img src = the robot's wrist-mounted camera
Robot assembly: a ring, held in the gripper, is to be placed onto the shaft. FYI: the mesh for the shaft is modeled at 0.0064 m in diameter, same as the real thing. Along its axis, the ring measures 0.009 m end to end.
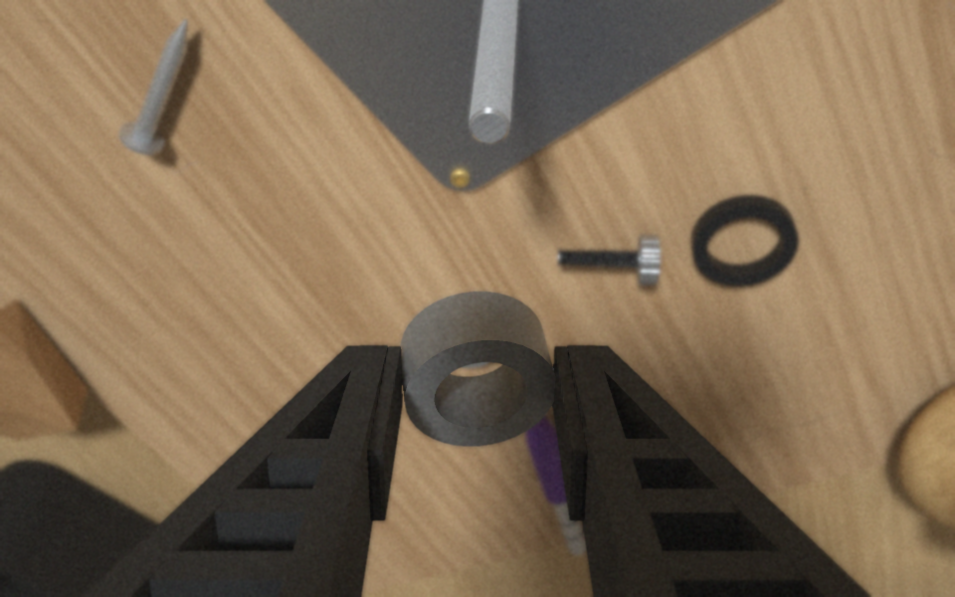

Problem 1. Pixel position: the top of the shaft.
(489, 128)
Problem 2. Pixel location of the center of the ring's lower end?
(472, 344)
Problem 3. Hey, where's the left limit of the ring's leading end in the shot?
(399, 347)
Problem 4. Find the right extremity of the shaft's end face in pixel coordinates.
(506, 129)
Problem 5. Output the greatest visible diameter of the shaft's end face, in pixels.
34
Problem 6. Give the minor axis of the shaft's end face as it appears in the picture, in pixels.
30
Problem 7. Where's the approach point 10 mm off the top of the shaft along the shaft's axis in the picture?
(485, 164)
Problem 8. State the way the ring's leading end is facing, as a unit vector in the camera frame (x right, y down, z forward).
[-0.12, -0.65, 0.75]
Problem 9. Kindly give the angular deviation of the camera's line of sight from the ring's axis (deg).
44
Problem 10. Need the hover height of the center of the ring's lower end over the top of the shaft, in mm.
42.8
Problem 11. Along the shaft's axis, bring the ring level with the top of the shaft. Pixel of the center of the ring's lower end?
(489, 153)
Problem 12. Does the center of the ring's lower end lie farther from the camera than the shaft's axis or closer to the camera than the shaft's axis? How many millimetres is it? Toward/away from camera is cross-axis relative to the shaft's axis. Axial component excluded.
4.5 mm farther
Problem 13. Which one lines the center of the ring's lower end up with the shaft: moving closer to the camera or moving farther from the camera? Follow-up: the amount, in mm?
4.5 mm closer
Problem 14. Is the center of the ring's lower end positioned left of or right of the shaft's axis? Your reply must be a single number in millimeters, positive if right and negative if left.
0.4
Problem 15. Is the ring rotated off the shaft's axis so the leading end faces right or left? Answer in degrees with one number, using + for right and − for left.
-10
